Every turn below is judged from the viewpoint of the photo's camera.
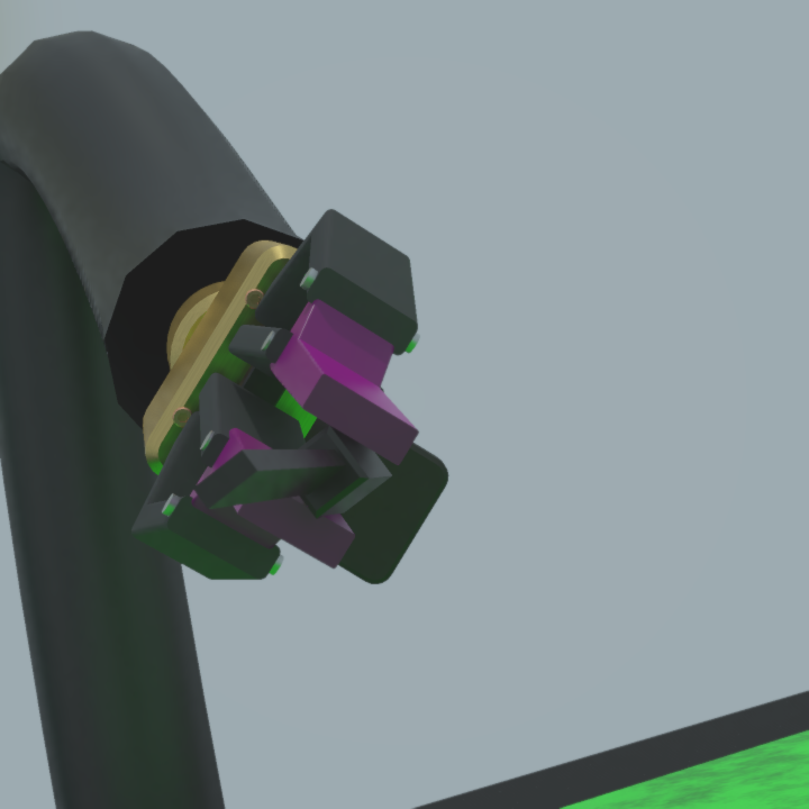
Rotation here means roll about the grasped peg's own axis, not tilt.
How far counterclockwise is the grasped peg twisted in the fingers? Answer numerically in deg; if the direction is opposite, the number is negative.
-21
